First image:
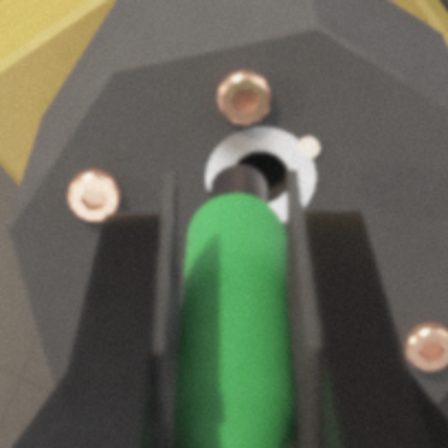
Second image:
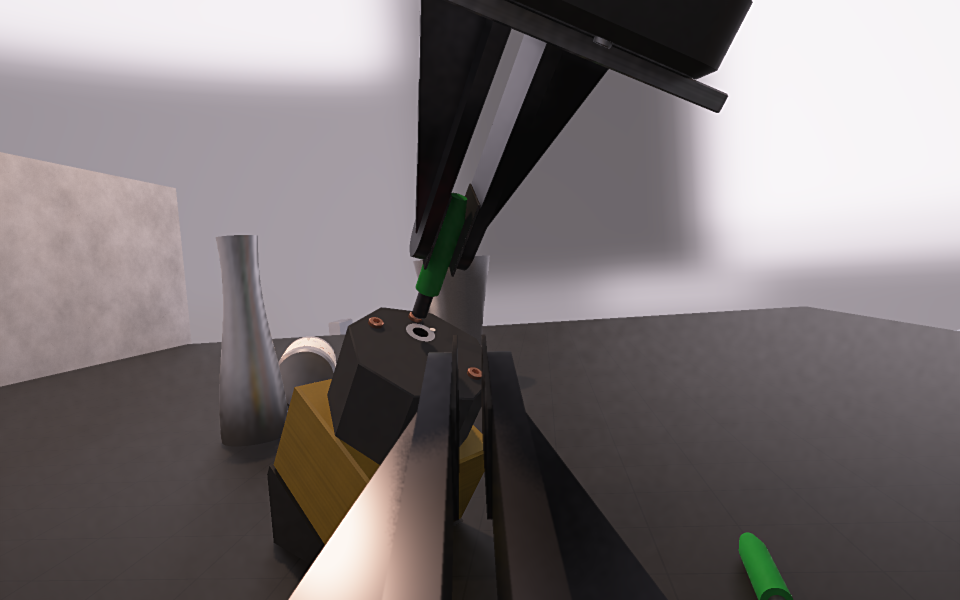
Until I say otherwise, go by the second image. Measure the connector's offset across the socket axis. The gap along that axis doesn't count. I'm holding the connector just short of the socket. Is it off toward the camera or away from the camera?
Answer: It's off away from the camera.
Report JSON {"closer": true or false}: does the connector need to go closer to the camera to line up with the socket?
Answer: {"closer": true}
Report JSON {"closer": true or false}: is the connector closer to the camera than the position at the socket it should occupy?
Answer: {"closer": false}
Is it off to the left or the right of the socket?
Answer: left
